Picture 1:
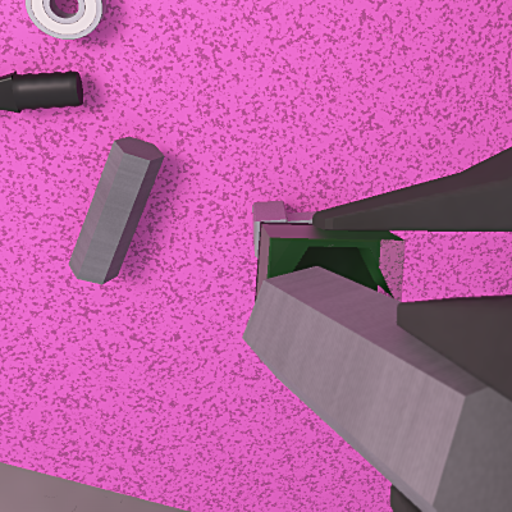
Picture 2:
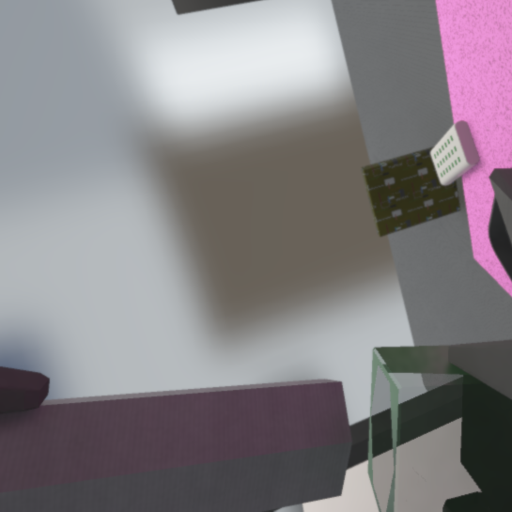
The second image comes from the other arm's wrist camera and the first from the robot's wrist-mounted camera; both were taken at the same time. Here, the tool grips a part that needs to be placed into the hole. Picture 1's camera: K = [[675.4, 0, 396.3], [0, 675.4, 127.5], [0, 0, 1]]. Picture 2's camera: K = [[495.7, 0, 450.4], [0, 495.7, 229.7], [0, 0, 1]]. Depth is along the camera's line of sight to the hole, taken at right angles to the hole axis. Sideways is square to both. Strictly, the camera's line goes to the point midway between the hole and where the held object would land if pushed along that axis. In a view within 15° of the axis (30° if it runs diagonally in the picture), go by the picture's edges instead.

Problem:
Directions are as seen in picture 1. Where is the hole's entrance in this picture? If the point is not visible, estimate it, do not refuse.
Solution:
x=335, y=300
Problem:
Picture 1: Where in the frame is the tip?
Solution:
x=297, y=321
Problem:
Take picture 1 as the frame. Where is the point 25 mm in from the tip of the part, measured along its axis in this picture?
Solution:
x=356, y=359
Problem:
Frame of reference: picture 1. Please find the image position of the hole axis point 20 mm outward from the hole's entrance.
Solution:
x=357, y=329
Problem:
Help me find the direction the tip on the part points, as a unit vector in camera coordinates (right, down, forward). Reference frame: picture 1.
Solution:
[-0.50, 0.01, 0.87]
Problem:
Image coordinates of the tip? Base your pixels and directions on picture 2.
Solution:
x=332, y=433
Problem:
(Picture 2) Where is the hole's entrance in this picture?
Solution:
x=380, y=437
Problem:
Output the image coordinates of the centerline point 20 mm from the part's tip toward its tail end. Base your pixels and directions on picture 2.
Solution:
x=212, y=448
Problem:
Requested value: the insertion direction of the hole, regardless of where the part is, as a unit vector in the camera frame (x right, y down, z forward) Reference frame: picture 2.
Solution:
[0.96, 0.04, 0.29]
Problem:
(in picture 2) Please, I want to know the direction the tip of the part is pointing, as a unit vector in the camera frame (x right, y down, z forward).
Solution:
[0.86, 0.08, 0.50]
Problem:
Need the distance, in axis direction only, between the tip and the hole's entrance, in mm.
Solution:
7.6
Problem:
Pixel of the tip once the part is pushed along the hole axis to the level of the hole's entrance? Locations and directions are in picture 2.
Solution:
x=373, y=430
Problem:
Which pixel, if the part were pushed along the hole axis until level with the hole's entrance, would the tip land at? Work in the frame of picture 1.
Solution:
x=292, y=310
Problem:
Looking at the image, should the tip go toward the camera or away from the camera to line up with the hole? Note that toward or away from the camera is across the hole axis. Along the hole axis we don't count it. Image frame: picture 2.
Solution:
Toward
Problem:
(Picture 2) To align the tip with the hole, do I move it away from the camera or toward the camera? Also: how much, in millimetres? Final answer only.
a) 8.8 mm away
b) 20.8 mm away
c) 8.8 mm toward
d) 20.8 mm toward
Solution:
c
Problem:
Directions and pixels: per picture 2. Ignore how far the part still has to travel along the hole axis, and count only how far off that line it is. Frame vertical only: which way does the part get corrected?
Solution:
Toward the bottom
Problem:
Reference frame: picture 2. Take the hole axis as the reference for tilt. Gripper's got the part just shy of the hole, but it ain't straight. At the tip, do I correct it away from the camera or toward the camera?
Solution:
Toward
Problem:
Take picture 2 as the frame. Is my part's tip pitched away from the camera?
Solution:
Yes.
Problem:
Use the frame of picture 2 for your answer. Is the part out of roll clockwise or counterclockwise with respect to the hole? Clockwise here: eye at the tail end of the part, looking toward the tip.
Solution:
Counterclockwise
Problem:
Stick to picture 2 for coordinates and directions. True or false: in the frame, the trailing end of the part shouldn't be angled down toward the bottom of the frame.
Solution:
True
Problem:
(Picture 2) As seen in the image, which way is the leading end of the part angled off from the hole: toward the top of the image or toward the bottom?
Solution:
top
